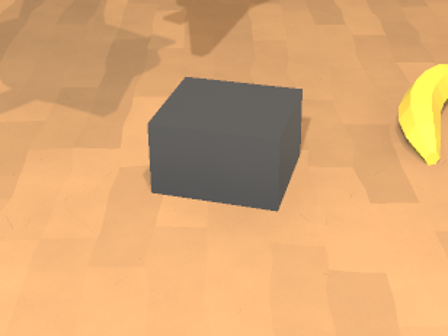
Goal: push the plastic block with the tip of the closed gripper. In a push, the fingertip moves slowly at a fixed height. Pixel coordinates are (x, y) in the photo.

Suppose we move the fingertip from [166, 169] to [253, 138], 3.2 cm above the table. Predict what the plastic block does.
It slides, and turns counterclockwise by about 30° (seen from above).
